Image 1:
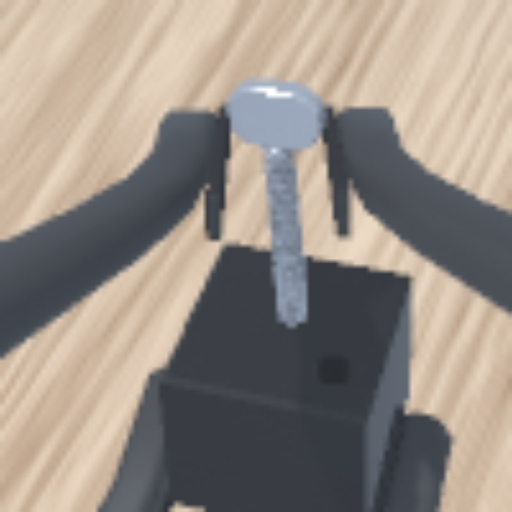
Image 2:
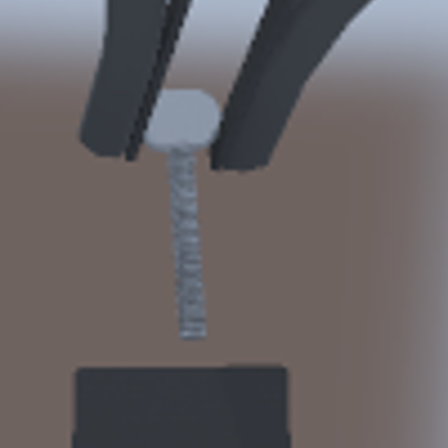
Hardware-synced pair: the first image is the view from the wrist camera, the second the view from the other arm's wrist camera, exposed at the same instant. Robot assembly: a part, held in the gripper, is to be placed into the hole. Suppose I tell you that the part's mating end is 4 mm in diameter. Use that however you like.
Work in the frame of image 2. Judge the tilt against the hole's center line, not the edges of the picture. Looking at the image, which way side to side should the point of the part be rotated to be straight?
Left

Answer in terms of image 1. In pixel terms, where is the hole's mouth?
[333, 369]

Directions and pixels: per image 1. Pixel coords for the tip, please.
[293, 315]

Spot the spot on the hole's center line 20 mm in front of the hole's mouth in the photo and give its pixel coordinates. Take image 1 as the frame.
[332, 255]

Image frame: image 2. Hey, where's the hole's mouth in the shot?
[238, 375]

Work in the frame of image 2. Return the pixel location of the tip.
[193, 336]

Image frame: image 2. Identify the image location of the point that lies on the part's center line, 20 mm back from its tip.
[183, 198]

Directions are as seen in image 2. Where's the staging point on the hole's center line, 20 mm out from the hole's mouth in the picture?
[236, 231]

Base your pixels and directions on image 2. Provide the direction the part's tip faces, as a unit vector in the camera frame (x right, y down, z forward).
[0.06, 0.98, -0.20]

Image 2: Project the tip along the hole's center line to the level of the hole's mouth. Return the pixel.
[193, 379]

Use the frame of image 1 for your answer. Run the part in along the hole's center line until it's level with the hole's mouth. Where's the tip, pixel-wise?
[294, 347]

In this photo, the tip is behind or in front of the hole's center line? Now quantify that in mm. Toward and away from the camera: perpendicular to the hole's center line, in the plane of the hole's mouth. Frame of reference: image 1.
4 mm behind
